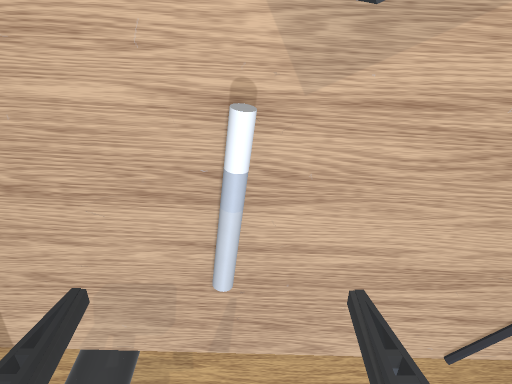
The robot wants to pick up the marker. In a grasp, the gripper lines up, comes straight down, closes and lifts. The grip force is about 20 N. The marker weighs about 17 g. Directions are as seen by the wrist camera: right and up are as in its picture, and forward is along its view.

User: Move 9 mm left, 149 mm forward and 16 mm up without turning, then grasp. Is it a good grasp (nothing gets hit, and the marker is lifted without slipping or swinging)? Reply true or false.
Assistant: true
